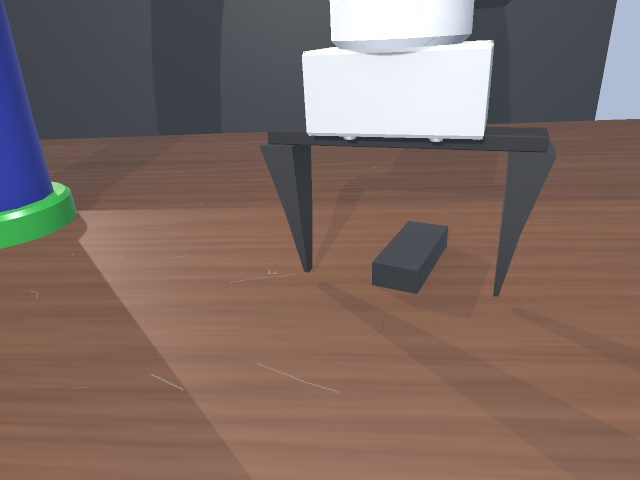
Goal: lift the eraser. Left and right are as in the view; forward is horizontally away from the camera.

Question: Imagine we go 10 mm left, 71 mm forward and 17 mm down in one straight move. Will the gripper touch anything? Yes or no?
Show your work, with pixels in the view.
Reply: Path of the gripper's tip: [395, 281] to [362, 250]
Height above the table: 4 mm to -13 mm
After 18 mm, a finger hits the table at [475, 280].
Answer: Yes
